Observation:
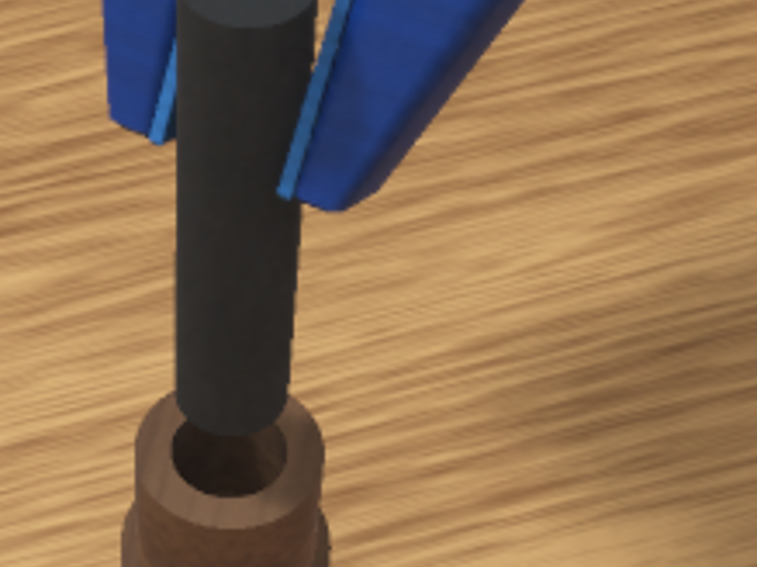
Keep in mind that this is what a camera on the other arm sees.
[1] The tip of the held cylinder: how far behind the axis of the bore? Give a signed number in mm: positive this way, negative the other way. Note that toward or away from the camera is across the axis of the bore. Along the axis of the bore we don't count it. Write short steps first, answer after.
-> Tip at [231, 390], bore at [229, 450]
Gap along the axis ≈ 11.9 mm
Pushed straight in, it lands at [229, 450]
Its miss has a component of 0.0 px toward the viewer
Scale that way ≈ 6.47 px/mm
Offset = 0.0 / 6.47 = 0.0 mm
Answer: 0.0
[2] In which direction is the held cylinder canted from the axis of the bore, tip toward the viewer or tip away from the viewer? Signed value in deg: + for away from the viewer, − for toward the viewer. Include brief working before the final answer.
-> Tip at [231, 390]
50 mm back along its center line: [244, 81]
If it were straight, that would be at [244, 81]
The difference has a component of 0.0 px toward the viewer
At about 7.01 px/mm, that's 0.0 / 7.01 = 0.0 mm
Its back end leans asin(0.0 / 50) = 0° that way
Answer: 0
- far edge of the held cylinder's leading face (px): [233, 346]
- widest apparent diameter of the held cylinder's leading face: 114 px
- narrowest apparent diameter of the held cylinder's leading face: 89 px
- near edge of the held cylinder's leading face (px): [229, 436]
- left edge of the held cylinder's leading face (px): [174, 388]
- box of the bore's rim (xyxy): [170, 404, 287, 498]
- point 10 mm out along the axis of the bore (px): [231, 400]
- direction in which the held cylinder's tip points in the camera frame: [0.04, 0.58, 0.82]
